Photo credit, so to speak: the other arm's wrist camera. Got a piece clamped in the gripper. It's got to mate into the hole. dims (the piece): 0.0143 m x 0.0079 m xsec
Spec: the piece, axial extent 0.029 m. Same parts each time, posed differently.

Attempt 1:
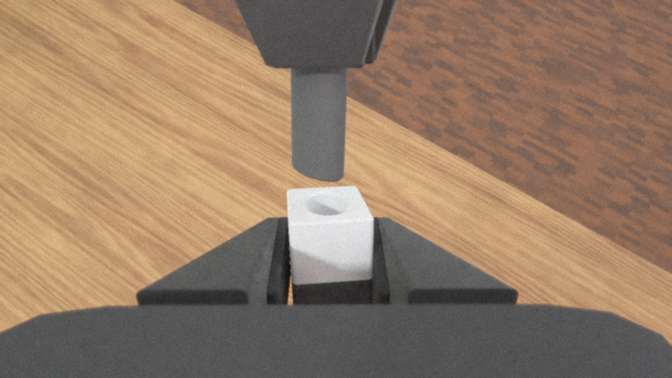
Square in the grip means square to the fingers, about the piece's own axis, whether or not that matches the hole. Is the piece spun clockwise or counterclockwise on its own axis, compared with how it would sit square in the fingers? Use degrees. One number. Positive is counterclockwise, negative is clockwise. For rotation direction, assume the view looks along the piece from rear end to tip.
-30

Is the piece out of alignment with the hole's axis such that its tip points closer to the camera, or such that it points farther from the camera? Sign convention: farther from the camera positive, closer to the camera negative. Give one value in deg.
7

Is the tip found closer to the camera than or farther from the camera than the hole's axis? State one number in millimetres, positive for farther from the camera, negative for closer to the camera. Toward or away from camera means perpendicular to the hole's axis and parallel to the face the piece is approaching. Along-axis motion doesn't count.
0

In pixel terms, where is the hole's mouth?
(326, 202)

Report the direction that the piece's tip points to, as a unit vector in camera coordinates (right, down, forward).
[-0.03, 0.91, 0.41]

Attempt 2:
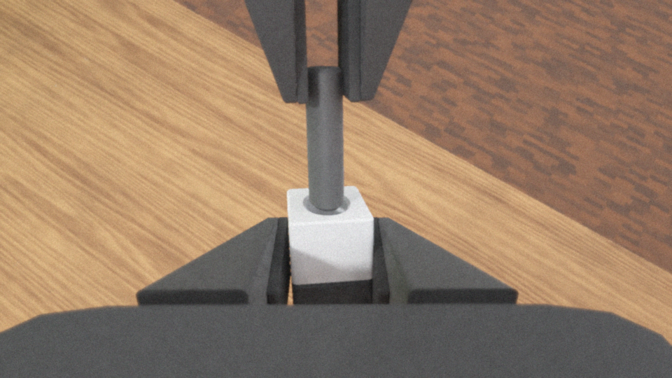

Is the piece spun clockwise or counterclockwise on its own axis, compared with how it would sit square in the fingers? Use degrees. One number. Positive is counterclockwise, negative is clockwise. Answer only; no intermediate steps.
0

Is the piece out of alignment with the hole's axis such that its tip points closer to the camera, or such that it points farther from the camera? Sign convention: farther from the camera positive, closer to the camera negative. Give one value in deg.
0

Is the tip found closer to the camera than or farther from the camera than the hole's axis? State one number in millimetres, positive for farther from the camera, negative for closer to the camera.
0

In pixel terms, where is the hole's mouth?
(326, 202)

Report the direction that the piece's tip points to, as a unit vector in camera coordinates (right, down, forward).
[0.02, 0.95, 0.30]

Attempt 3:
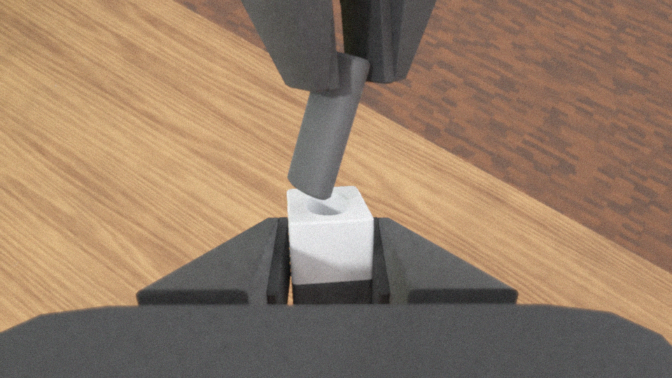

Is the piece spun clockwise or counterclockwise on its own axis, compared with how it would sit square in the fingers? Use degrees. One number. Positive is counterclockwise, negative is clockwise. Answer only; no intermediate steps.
8

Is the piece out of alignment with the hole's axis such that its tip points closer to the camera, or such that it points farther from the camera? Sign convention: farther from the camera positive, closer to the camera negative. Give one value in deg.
-2

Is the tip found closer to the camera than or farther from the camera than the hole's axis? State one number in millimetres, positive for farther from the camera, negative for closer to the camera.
-3

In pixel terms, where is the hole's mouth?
(326, 202)

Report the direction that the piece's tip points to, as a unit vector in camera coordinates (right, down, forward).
[-0.28, 0.93, 0.25]

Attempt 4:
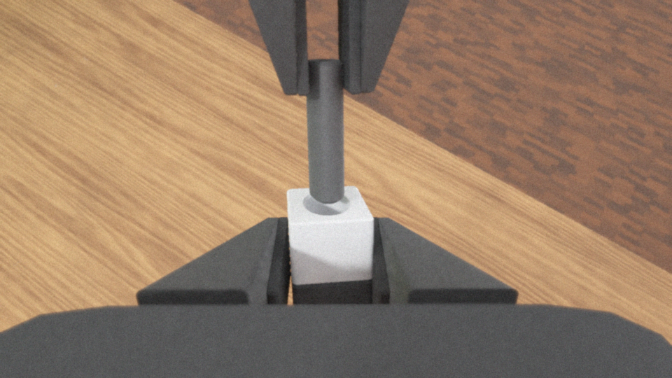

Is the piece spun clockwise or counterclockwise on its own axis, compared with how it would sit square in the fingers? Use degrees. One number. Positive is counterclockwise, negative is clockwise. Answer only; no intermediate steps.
0

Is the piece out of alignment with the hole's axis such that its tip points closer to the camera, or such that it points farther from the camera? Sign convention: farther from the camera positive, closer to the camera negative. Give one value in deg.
0

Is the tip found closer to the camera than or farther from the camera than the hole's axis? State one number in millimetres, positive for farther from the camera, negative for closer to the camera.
1

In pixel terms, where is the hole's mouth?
(326, 202)

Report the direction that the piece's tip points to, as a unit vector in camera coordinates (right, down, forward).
[0.02, 0.95, 0.30]

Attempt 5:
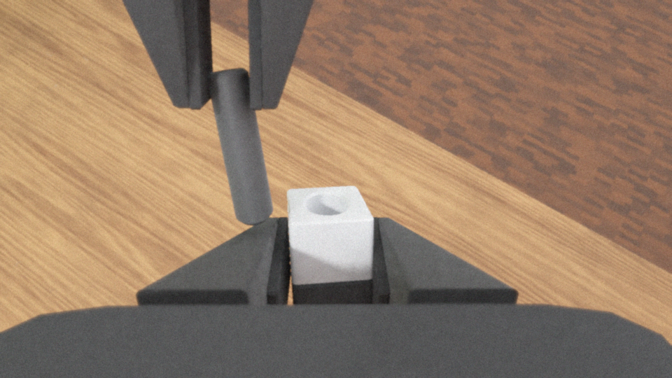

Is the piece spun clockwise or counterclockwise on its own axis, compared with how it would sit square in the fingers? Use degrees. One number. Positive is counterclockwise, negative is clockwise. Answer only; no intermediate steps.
4

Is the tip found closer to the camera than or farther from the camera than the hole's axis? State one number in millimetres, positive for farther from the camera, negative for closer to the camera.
-7

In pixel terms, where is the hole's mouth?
(326, 202)

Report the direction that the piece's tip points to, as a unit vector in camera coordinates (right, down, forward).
[0.13, 0.94, 0.30]
